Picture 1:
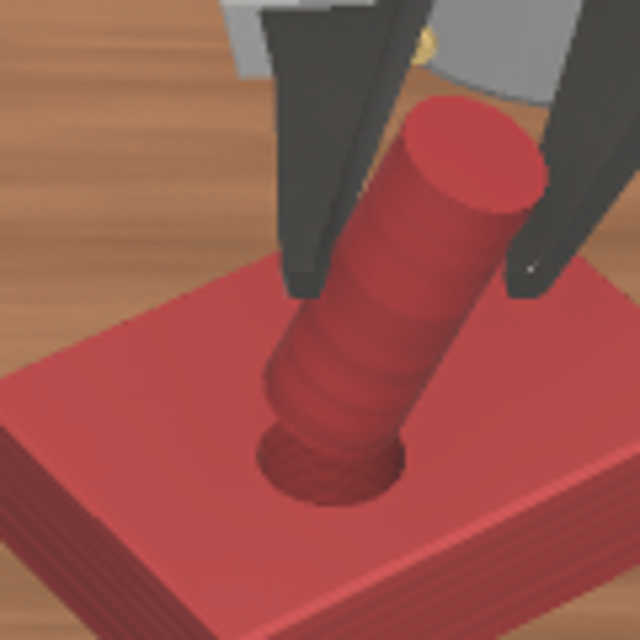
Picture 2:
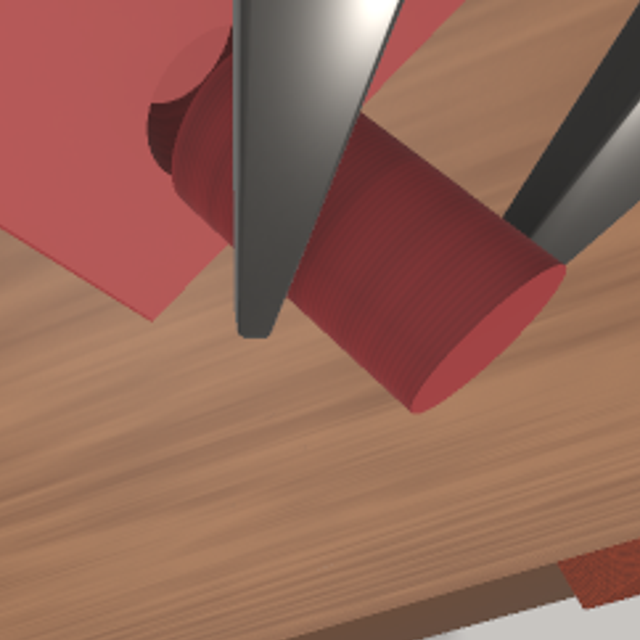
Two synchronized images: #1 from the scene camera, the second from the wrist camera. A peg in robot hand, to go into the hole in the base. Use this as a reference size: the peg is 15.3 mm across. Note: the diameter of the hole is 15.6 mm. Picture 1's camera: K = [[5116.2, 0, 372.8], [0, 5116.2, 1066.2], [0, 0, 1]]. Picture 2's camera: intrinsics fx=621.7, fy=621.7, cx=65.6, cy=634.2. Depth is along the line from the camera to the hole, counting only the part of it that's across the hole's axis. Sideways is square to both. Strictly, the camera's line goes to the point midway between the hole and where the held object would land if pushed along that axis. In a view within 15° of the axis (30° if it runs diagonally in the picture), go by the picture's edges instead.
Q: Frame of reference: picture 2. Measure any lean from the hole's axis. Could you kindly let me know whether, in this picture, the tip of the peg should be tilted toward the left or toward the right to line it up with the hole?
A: The tip should be tilted toward the right.

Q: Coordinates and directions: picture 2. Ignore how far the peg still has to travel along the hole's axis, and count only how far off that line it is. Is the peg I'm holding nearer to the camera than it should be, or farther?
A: It's nearer than it should be.

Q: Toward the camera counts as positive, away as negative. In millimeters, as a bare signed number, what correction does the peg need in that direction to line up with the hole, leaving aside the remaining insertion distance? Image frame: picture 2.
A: -1.5
